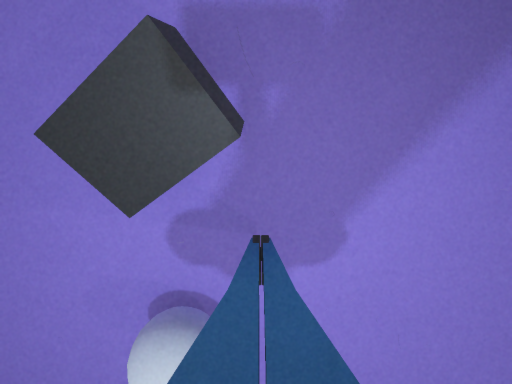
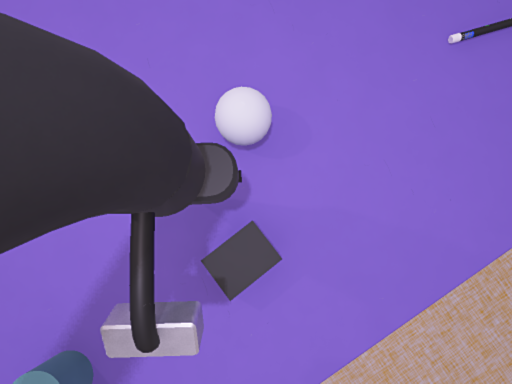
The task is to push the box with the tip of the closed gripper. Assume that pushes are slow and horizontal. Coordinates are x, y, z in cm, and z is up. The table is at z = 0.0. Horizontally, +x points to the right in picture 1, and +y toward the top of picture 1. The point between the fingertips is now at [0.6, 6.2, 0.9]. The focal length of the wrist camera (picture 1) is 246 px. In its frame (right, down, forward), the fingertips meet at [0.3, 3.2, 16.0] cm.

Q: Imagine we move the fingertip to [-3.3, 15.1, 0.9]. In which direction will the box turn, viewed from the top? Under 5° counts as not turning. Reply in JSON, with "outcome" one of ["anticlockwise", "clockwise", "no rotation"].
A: {"outcome": "anticlockwise"}

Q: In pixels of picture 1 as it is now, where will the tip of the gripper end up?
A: [182, 93]

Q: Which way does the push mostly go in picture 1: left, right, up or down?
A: up

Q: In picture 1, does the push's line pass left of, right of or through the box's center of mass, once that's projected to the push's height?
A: Right of it

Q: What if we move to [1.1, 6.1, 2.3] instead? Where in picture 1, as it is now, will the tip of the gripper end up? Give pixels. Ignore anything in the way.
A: [268, 256]

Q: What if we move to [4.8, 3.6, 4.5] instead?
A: [334, 318]

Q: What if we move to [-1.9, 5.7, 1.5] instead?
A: [221, 252]

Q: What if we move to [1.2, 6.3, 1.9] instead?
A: [269, 249]
